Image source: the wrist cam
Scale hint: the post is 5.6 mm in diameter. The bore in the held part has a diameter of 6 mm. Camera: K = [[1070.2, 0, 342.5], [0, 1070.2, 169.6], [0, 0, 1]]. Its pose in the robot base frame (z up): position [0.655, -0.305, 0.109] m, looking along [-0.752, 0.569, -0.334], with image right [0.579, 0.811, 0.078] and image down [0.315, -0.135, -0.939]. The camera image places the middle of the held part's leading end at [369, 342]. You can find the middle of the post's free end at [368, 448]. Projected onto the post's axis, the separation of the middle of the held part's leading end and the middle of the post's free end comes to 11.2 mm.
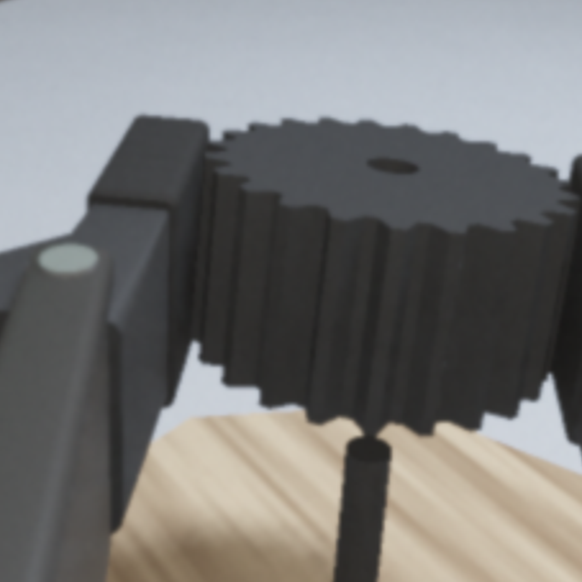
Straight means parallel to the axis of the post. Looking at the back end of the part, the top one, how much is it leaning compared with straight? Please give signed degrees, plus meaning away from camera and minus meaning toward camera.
+3°
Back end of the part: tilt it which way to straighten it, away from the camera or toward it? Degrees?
Toward the camera, 3°
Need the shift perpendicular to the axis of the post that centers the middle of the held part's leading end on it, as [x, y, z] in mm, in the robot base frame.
[4.4, -2.1, 0.0]
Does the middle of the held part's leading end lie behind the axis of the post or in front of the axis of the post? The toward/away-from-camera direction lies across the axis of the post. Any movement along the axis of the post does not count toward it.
Behind
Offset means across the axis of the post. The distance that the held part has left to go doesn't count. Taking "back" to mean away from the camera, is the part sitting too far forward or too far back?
too far back
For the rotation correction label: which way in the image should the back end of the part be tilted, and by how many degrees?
Left, 2°
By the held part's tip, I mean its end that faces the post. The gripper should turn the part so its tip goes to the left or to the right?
So the tip goes to the right.
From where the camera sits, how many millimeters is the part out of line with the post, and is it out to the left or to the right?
1.2 mm, to the left
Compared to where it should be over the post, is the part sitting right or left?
left
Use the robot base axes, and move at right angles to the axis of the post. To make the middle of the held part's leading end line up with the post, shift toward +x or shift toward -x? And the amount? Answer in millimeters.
4.4 mm +x
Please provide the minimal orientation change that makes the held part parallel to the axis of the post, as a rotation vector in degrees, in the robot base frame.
[4, 1, 0]
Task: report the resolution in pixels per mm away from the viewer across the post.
4.9
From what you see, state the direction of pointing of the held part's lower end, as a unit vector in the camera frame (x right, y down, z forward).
[-0.11, 0.95, 0.28]
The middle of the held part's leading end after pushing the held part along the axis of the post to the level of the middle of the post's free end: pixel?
[361, 425]
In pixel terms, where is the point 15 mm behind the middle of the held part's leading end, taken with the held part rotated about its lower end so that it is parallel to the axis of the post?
[380, 224]
